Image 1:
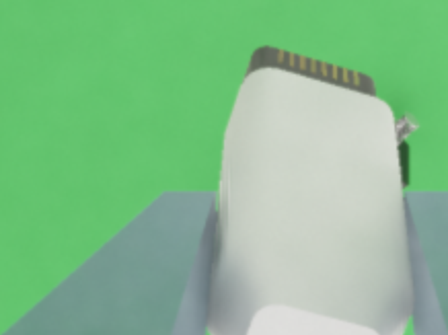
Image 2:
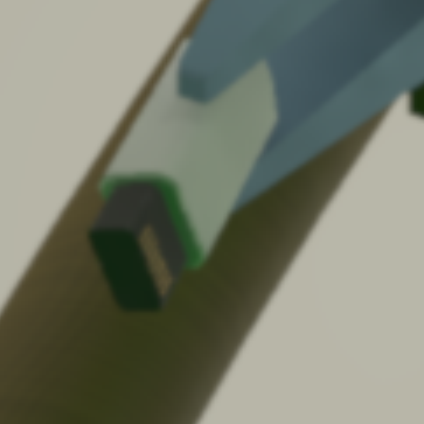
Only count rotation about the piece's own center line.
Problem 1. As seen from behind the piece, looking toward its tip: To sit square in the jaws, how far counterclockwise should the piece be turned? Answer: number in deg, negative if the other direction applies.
+18
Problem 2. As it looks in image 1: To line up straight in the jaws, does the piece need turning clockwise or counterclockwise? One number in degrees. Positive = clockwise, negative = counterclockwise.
-18
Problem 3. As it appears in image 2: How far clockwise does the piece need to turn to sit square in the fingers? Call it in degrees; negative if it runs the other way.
+18
